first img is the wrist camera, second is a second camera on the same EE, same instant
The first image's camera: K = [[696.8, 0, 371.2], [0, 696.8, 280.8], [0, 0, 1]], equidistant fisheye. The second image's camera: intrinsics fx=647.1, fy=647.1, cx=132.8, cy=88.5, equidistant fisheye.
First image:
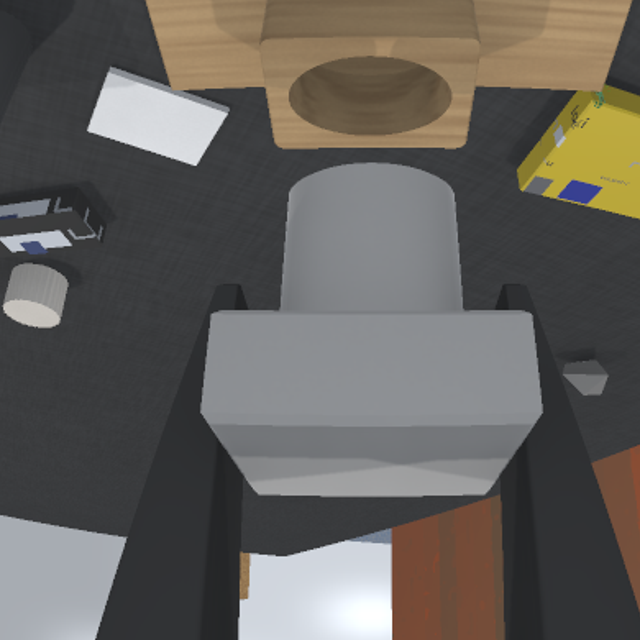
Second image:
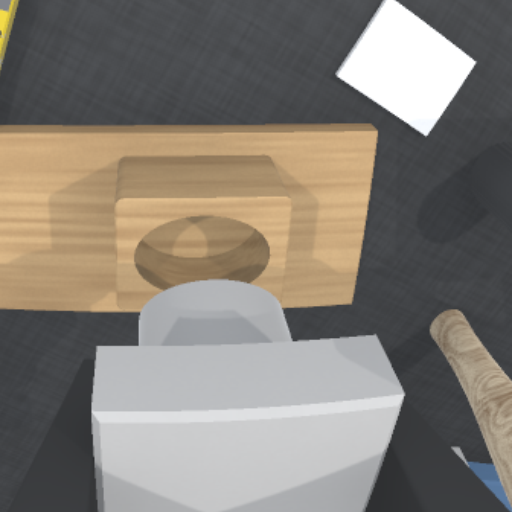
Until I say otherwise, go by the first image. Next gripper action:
It's lined up and straight, so guide it straight in.

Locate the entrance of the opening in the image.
(370, 98)

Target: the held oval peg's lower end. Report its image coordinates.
(371, 193)

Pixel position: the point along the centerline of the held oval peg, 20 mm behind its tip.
(371, 299)

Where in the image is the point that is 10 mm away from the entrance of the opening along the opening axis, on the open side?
(370, 138)

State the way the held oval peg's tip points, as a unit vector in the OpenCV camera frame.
[0.00, -0.87, 0.50]

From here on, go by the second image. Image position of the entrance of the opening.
(202, 257)

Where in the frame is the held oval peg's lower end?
(211, 315)

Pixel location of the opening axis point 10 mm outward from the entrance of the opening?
(206, 282)

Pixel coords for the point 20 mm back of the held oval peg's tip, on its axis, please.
(221, 385)

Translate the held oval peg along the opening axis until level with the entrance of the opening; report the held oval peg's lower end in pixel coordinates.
(201, 256)

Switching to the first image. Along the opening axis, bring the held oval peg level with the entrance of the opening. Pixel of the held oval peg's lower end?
(371, 98)
